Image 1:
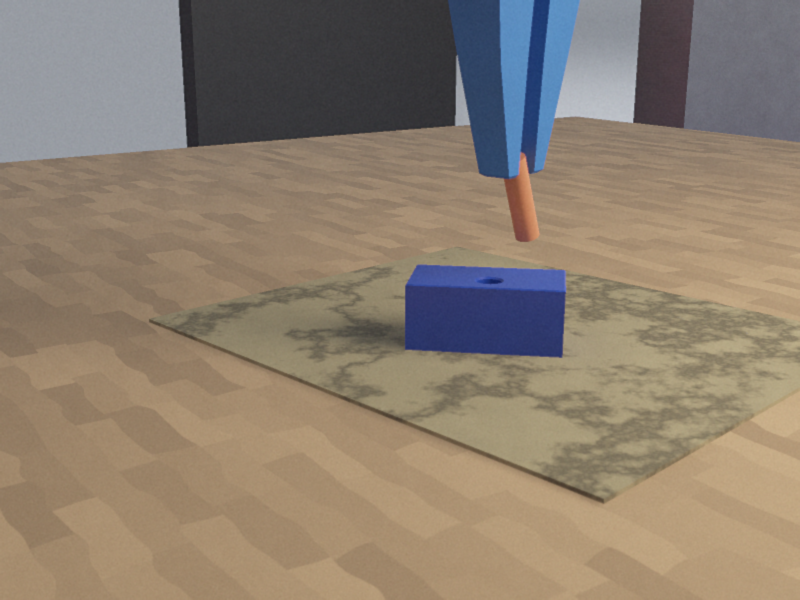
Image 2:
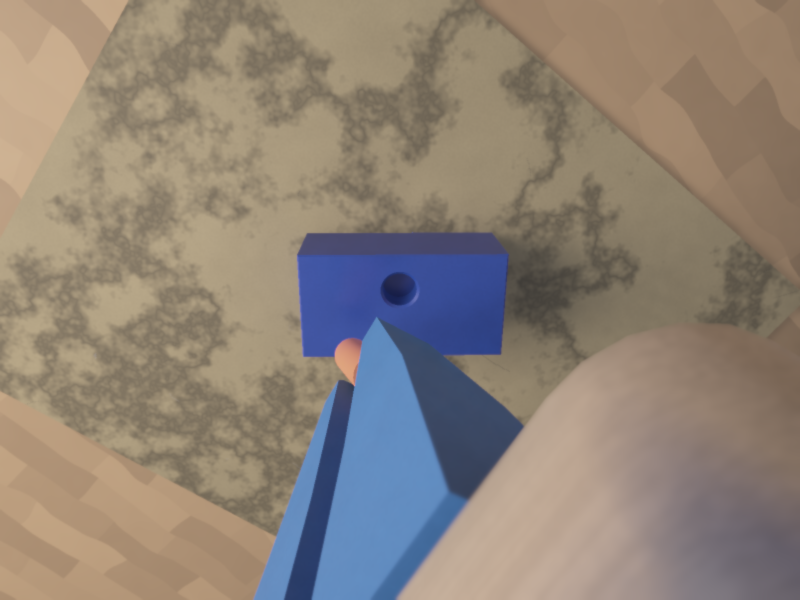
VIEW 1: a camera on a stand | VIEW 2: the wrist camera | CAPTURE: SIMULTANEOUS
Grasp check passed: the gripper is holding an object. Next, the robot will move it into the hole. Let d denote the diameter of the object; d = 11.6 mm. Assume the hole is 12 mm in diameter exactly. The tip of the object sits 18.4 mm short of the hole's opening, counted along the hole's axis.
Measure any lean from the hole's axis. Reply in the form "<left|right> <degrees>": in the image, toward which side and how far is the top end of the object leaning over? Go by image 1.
left 11
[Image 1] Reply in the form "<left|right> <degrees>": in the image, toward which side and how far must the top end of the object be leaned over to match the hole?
right 11
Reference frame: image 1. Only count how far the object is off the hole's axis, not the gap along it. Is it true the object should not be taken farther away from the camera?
Yes
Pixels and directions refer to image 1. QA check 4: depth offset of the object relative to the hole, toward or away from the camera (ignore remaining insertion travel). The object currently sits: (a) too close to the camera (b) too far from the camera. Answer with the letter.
b
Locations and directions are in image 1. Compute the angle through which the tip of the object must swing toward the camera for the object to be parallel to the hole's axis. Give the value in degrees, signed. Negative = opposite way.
+18
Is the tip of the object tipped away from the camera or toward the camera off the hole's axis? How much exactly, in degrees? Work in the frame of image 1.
away, 18°
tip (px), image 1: (527,235)
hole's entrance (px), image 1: (489,280)
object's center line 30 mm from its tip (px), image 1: (516,180)
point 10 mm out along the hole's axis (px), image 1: (489,259)
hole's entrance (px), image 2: (400,290)
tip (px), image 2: (352,355)
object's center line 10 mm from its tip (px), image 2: (356,359)
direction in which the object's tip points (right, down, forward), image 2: [-0.23, -0.04, 0.97]
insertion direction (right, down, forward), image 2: [-0.05, -0.36, 0.93]
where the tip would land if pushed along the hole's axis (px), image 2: (354,333)
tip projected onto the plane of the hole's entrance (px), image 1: (525,273)
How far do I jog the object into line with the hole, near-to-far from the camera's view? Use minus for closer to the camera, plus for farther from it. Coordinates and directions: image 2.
-16.3 mm
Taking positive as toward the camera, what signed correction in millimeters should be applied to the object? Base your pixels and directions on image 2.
+16.3 mm
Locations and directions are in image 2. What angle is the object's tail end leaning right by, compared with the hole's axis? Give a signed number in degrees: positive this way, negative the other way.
+11
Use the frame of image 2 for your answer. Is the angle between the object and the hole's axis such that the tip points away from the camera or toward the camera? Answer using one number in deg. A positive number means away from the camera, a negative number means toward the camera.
+18
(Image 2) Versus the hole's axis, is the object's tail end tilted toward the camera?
yes
